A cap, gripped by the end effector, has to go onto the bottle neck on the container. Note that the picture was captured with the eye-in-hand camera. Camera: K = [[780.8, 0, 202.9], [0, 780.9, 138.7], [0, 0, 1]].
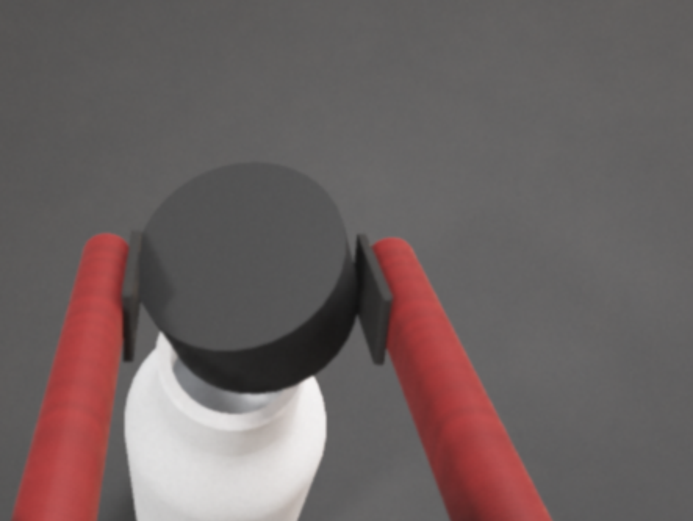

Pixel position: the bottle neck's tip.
(232,353)
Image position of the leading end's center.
(259,299)
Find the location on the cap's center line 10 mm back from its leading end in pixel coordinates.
(245,268)
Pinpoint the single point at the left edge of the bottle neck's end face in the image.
(160,342)
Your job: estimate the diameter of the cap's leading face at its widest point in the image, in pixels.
197
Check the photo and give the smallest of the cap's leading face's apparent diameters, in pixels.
173
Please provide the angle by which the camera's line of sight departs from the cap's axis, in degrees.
31
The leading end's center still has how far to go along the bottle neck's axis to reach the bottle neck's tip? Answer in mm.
13.3 mm
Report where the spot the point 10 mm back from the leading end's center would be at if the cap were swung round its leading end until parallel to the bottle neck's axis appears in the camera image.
(264,266)
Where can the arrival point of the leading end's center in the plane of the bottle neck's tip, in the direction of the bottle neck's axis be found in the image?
(254,337)
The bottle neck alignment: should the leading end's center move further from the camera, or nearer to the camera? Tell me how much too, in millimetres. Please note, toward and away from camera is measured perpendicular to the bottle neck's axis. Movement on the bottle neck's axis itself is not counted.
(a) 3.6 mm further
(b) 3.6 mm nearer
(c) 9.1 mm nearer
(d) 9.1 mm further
b
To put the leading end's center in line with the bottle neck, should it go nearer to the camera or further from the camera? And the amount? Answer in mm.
3.6 mm nearer
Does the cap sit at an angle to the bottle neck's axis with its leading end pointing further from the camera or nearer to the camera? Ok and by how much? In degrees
3 degrees further
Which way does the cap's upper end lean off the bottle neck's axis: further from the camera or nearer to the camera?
Nearer
